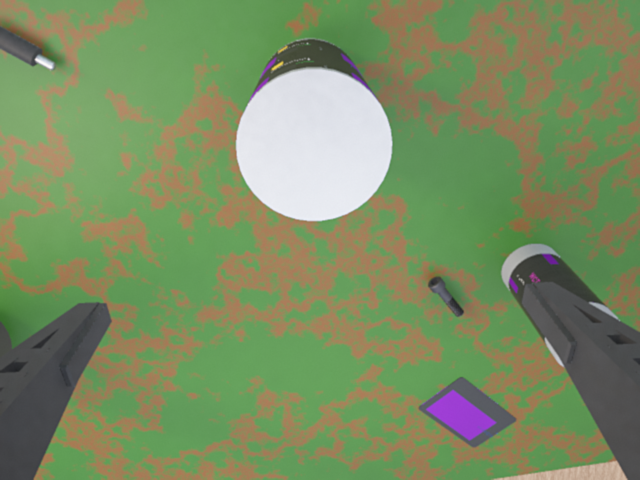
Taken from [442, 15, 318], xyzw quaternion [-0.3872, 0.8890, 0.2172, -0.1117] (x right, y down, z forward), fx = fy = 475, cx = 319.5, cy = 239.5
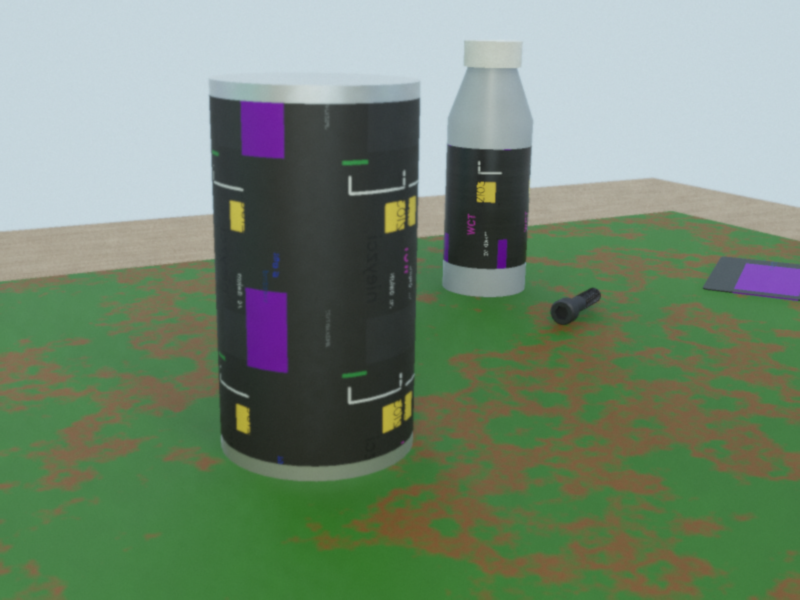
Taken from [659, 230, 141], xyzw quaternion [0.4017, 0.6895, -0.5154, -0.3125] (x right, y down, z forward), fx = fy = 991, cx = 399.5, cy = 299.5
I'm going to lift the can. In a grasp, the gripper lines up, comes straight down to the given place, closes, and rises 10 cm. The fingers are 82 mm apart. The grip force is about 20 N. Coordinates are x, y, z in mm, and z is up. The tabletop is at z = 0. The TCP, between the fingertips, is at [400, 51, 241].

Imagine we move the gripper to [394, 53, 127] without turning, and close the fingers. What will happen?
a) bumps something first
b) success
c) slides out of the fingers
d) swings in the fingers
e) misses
e

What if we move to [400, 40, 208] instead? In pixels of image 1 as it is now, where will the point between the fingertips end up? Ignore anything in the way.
[347, 199]

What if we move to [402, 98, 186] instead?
[202, 281]
